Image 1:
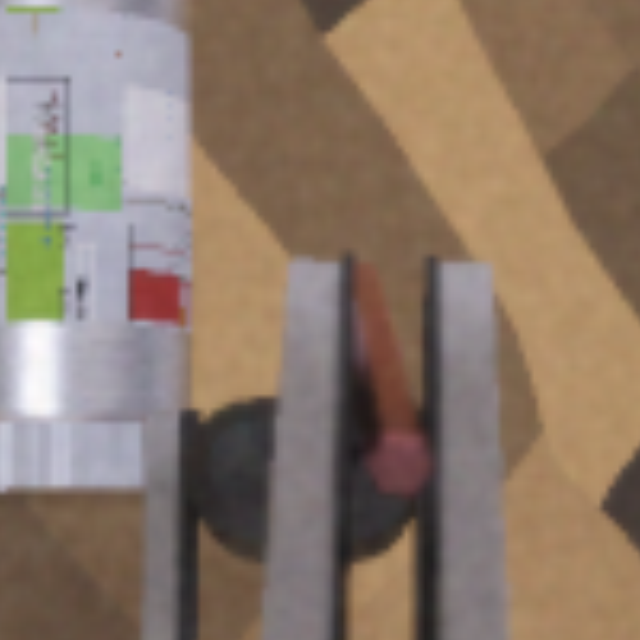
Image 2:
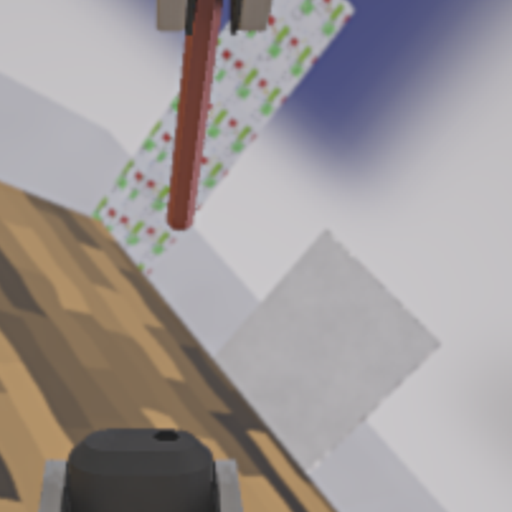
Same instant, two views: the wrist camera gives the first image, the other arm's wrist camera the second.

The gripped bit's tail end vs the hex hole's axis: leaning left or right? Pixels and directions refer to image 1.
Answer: Right

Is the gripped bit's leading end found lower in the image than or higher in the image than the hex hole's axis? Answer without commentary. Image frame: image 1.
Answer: Higher

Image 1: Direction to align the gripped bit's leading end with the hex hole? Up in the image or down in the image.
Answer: Down

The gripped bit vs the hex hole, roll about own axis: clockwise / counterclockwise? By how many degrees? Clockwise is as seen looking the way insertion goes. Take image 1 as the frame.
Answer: Unclear from this view: somewhere between 36° clockwise and 1° clockwise. A closer look or another angle would help.

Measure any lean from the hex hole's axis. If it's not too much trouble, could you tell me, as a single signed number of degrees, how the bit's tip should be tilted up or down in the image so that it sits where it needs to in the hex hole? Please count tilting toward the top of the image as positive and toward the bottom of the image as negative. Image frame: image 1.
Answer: -26°

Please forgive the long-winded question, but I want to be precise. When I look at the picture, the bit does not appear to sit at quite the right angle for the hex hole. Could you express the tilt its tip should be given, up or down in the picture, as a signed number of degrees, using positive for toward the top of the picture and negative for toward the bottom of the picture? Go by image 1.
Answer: -26°
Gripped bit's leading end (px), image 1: x=357, y=281
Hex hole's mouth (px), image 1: x=341, y=452
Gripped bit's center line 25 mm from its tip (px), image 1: x=374, y=357
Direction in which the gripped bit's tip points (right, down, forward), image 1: [-0.07, -0.20, 0.98]
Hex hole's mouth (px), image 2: x=166, y=436
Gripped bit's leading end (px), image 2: x=179, y=224
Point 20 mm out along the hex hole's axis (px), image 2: x=168, y=303
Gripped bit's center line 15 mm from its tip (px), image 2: x=191, y=125
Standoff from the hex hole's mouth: 0.0291 m
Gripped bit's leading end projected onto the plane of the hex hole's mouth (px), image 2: x=175, y=414
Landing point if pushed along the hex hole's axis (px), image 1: x=361, y=360
